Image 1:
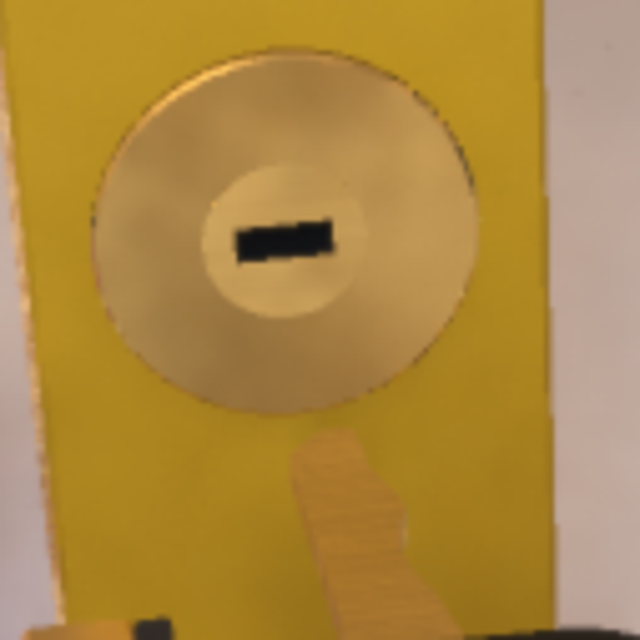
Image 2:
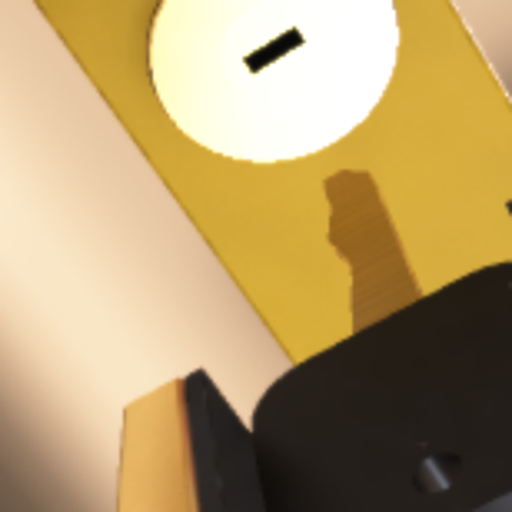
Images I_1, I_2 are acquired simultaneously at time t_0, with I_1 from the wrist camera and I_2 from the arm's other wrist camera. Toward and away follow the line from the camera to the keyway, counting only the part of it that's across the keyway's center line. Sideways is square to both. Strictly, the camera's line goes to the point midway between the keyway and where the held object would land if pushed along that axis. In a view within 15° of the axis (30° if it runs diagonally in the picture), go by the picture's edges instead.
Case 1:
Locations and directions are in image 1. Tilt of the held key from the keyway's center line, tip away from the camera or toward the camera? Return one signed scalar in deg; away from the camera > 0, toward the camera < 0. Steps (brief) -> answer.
Tip at (336, 443)
20 mm back along its center line: (389, 589)
If it were straight, that would be at (373, 579)
The difference has a component of 14.4 px away from the camera
At about 14.92 px/mm, that's 14.4 / 14.92 = 1.0 mm
Its tail end leans asin(1.0 / 20) = 3° that way, so its tip points toward the camera
Answer: -3
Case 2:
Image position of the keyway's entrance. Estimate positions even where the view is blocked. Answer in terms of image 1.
(284, 241)
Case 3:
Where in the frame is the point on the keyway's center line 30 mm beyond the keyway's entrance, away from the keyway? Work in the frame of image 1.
(322, 382)
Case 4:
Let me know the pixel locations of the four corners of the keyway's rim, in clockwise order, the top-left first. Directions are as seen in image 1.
(233, 229), (332, 219), (334, 253), (236, 263)
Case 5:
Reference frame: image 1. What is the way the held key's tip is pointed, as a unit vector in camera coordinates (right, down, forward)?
[0.05, -0.44, 0.90]
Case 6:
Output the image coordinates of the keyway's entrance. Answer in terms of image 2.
(273, 50)
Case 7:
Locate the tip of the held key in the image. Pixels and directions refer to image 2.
(337, 183)
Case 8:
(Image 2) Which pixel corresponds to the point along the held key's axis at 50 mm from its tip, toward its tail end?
(444, 480)
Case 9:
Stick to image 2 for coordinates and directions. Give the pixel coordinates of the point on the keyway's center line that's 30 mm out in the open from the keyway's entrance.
(325, 155)
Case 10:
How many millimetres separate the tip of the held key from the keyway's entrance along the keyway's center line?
38.4 mm
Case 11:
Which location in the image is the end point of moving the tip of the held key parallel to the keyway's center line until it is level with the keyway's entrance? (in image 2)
(269, 44)
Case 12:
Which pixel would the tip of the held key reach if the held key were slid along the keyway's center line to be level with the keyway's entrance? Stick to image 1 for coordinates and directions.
(285, 253)
